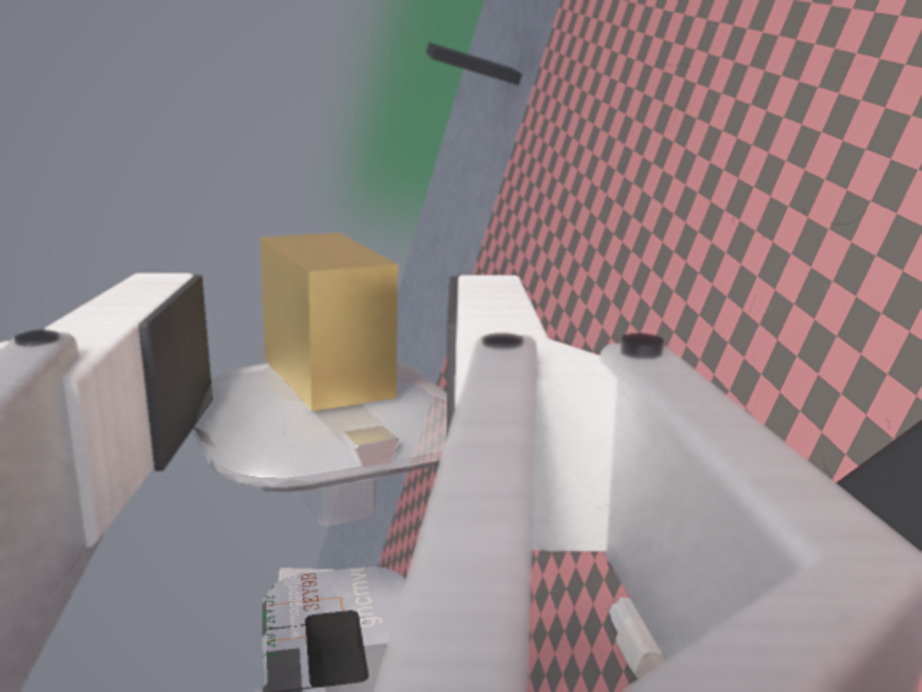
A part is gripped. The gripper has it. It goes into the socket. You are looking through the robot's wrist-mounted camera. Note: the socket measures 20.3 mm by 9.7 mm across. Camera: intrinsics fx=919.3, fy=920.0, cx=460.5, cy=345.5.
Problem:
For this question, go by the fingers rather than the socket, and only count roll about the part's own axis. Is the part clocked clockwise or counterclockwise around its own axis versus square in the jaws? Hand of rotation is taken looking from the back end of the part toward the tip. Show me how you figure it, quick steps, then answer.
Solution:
Across its tip, its midline runs from (302,500) to (353,490)
Square in the fingers, that would run from (301,494) to (355,496)
So it's rolled about 27° counterclockwise
Final answer: Counterclockwise

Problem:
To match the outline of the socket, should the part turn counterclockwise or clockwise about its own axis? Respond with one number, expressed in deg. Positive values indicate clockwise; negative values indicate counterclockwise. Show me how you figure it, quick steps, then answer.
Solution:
Across its tip, its midline runs from (302,500) to (353,490)
Matched to the socket, that would run from (301,497) to (355,493)
So it's rolled about 15° counterclockwise
Final answer: 15

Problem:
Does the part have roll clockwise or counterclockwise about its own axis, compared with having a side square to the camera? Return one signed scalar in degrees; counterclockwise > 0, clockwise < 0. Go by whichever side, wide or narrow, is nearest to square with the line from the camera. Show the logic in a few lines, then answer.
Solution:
Across its tip, its midline runs from (302,500) to (353,490)
Square to the camera, that would run from (301,496) to (355,494)
So it's rolled about 19° counterclockwise
Final answer: 19

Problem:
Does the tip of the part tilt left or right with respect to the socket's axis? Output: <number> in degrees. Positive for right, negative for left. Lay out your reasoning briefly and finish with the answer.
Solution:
Tip at (328,495)
30 mm back along its center line: (326,316)
If it were straight, that would be at (320,316)
The difference has a component of 5.6 px right
At about 6.69 px/mm, that's 5.6 / 6.69 = 0.8 mm
Its back end leans asin(0.8 / 30) = 2° that way, so its tip points left
Final answer: -2

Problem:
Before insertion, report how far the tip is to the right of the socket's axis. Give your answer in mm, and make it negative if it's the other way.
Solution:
0.0
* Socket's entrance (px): (335,646)
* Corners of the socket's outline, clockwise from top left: (304,615), (358,609), (370,681), (309,689)
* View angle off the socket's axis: 54 degrees
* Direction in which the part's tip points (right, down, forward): [-0.03, 0.95, 0.31]
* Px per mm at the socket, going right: 5.9
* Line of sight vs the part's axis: 63 degrees
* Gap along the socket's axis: 28.6 mm
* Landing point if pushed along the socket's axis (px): (335,645)
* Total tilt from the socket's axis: 2 degrees
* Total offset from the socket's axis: 0.3 mm
